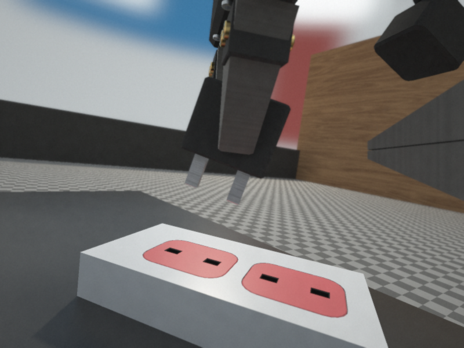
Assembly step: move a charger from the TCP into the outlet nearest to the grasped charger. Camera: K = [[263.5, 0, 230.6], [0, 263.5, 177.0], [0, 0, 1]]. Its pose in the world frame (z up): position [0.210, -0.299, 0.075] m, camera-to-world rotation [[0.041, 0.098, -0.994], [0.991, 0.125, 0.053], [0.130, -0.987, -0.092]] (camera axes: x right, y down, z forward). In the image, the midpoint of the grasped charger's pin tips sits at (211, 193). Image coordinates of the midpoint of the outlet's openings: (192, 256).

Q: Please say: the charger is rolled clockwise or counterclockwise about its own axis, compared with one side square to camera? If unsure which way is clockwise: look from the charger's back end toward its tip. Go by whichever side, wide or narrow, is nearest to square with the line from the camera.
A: Clockwise
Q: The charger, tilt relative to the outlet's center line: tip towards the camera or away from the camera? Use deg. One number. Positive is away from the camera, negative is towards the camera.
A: 2
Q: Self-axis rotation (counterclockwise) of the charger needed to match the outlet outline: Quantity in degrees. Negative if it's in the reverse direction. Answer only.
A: -13
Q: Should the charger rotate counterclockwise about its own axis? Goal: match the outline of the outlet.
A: No
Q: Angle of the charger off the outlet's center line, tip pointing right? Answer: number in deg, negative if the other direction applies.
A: -13
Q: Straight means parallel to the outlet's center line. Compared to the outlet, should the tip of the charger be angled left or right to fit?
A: Right.
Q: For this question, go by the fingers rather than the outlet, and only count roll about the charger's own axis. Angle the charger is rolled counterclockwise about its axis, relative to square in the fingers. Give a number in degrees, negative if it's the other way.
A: -17
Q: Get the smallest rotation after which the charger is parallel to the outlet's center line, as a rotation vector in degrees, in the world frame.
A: [13, -2, 0]
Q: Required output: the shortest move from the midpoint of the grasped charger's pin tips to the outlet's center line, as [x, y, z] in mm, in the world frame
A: [-0.3, -5.9, 0.0]
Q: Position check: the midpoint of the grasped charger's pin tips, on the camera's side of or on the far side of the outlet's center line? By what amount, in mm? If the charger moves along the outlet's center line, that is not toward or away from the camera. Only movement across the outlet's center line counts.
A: 0.5 mm to the camera's side
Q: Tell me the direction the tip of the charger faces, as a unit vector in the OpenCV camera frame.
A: [-0.35, 0.93, 0.10]
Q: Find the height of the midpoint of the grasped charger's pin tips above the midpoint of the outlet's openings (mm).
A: 32.6
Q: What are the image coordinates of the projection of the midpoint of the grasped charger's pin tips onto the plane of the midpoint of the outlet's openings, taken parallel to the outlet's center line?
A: (203, 257)
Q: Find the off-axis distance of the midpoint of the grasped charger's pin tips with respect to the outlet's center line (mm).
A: 5.9
